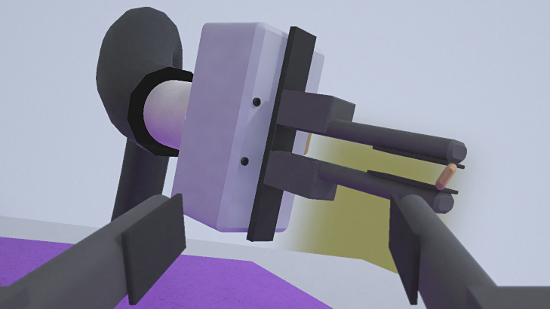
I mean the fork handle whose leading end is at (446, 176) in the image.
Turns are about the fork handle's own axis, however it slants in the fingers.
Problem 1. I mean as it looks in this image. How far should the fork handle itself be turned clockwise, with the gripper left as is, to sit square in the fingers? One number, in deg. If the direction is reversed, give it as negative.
-20
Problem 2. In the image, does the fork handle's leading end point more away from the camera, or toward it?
Toward
